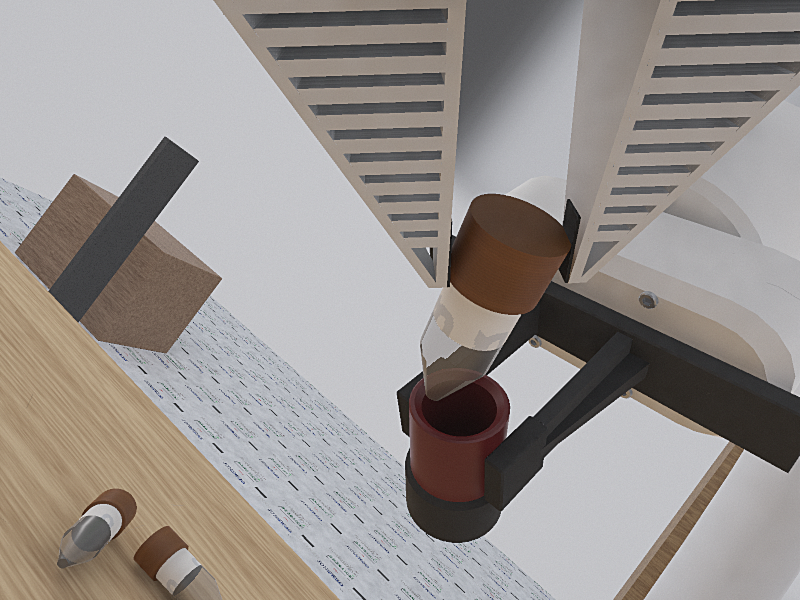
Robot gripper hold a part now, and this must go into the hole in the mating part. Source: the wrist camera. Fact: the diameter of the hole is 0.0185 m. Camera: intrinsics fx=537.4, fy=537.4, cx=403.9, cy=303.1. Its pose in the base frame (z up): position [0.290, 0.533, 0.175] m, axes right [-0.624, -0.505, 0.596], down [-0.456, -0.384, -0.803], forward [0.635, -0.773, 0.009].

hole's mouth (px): [459, 401]
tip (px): [433, 393]
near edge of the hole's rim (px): [459, 431]
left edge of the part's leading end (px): [425, 391]
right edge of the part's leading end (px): [441, 396]
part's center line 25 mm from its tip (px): [471, 320]
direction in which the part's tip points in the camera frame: [-0.29, 0.73, 0.62]
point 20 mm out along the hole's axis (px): [462, 339]
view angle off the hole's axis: 43°
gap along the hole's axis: 2.0 mm
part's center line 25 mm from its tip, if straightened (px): [434, 312]
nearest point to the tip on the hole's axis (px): [459, 396]
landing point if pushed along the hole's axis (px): [433, 399]
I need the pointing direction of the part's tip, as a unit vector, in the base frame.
[0.24, -0.61, -0.75]
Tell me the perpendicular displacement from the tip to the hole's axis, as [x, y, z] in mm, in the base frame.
[-4.6, -2.7, 3.4]
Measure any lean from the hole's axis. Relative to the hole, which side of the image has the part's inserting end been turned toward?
Left
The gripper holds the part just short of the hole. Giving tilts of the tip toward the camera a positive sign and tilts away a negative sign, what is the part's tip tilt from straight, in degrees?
-2°
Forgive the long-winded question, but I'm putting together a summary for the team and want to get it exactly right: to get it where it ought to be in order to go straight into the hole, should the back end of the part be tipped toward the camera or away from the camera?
Away
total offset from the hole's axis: 6.3 mm
